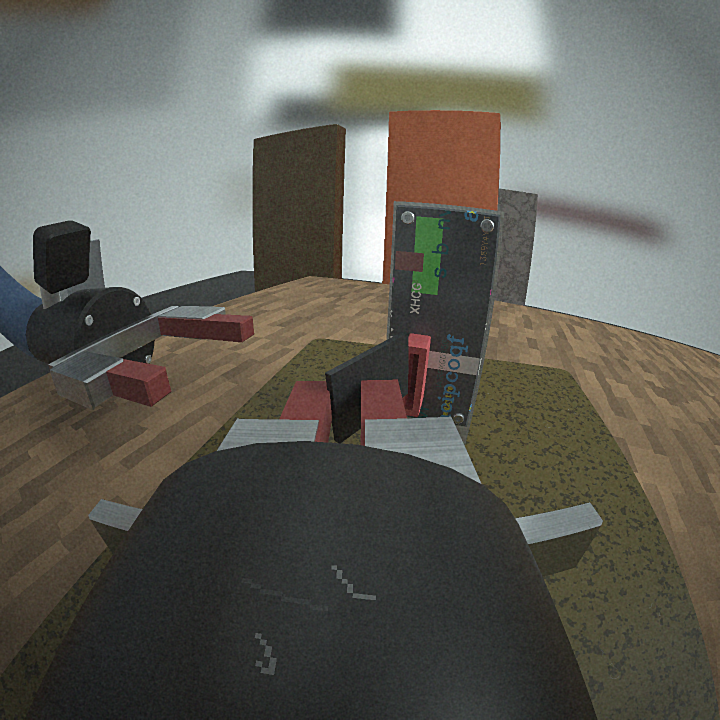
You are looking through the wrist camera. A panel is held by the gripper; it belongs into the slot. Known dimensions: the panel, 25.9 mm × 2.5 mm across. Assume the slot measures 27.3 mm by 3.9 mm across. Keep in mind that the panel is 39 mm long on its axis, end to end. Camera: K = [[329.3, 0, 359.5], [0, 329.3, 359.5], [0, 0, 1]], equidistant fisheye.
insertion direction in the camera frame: [0.30, -0.38, 0.88]
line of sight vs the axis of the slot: 28 deg

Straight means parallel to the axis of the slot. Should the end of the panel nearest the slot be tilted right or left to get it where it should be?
left

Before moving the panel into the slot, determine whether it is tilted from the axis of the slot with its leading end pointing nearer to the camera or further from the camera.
nearer
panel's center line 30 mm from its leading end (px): [351, 398]
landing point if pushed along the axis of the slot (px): [410, 352]
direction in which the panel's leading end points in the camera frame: [0.67, -0.37, 0.64]
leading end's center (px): [405, 363]

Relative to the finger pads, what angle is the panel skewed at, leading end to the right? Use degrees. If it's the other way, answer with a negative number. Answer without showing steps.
42
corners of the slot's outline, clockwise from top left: [409, 353], [419, 354], [412, 410], [403, 408]
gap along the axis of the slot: 11.8 mm

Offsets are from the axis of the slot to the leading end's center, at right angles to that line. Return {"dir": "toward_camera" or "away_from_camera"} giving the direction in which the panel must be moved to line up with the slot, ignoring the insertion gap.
{"dir": "away_from_camera"}

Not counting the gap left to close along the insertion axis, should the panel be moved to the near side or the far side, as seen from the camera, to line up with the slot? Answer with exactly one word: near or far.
far
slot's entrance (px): [411, 383]
